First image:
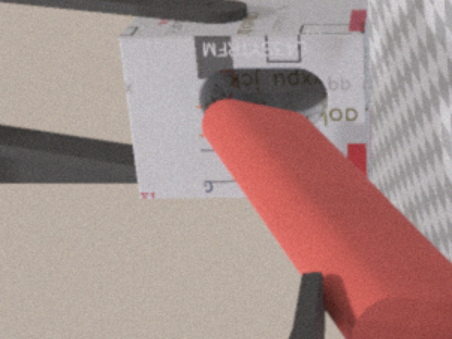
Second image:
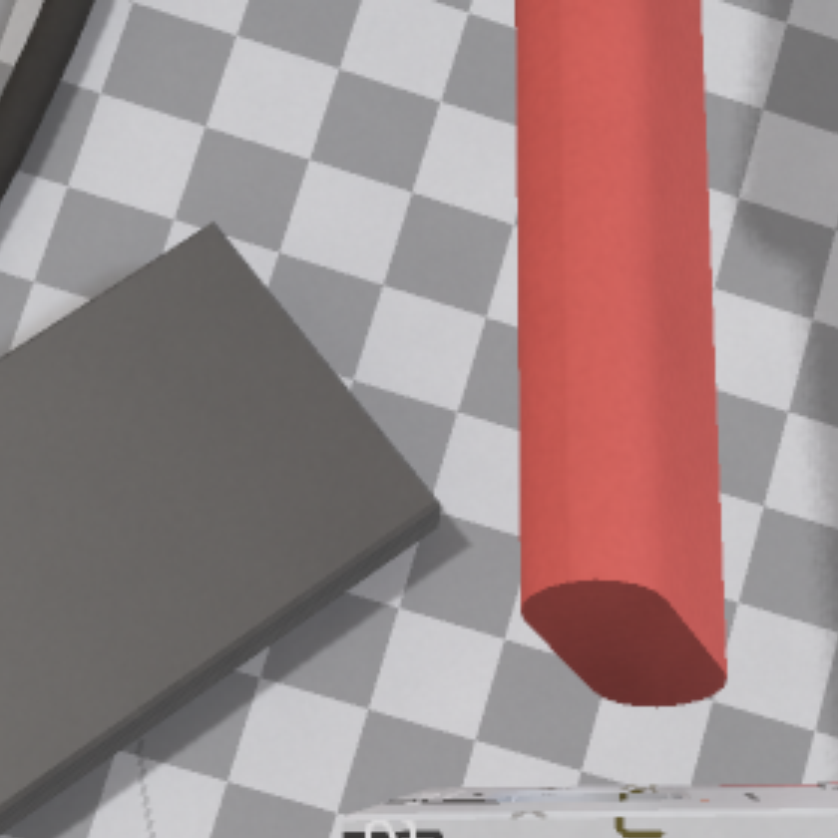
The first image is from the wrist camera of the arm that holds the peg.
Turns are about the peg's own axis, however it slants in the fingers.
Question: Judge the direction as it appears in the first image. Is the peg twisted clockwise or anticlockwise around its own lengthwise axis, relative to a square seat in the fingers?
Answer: clockwise

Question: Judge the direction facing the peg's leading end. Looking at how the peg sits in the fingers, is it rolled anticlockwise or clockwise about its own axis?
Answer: anticlockwise

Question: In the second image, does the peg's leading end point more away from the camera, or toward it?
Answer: toward

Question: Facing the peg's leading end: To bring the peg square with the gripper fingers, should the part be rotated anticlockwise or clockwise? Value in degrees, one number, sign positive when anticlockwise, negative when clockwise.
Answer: -19
